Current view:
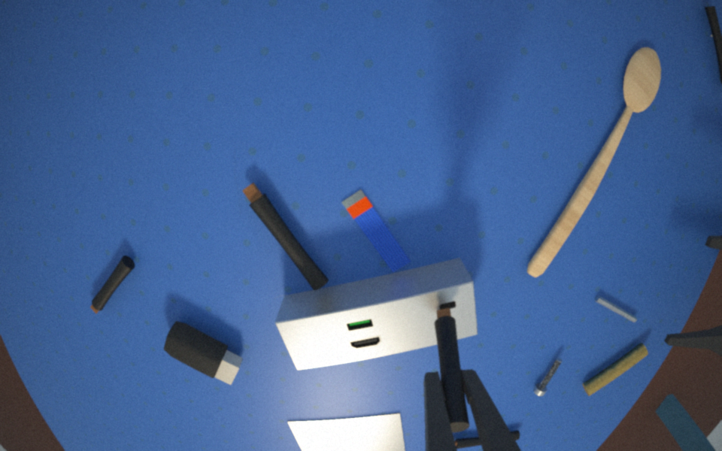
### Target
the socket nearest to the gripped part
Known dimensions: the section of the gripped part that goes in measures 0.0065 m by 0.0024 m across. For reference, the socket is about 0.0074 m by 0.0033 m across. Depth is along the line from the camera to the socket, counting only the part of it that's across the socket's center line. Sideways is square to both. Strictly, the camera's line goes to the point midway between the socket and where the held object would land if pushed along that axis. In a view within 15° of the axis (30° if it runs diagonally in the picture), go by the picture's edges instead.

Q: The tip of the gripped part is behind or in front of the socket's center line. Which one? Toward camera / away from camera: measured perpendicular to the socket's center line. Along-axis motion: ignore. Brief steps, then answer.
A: Tip at [443, 310], socket at [447, 306]
Gap along the axis ≈ 0.7 mm
Pushed straight in, it lands at [443, 310]
Its miss has a component of 2.2 px away from the viewer
Scale that way ≈ 1.69 px/mm
Offset = 2.2 / 1.69 = 1.3 mm
Answer: Behind
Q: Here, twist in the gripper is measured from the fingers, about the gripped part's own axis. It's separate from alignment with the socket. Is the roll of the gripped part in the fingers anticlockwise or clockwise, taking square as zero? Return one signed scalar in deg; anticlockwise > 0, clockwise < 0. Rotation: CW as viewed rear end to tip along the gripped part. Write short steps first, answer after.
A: Across its tip, its midline runs from [436, 312] to [450, 309]
Square in the fingers, that would run from [436, 310] to [450, 311]
So it's rolled about 17° anticlockwise
Answer: 17
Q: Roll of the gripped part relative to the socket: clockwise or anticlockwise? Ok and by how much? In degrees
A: Anticlockwise, 3 degrees
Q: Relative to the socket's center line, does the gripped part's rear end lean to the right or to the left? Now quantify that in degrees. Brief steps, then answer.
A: Tip at [443, 310]
50 mm back along its center line: [453, 402]
If it were straight, that would be at [470, 389]
The difference has a component of 21.2 px to the left
At about 2.8 px/mm, that's 21.2 / 2.8 = 7.6 mm
Its rear end leans asin(7.6 / 50) = 9° that way, so its tip points to the right
Answer: Left, 9 degrees
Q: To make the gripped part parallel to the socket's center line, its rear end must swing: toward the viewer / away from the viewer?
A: Toward
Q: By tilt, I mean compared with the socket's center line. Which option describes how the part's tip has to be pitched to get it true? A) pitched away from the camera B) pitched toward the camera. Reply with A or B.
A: A
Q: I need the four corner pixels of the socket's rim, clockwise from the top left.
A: [439, 304], [454, 301], [455, 306], [440, 310]
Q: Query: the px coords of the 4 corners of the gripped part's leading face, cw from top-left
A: [436, 310], [449, 307], [450, 311], [437, 313]
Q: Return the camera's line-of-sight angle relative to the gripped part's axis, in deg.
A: 44 degrees
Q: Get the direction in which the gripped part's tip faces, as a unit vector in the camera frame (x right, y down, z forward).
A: [0.09, -0.49, 0.86]
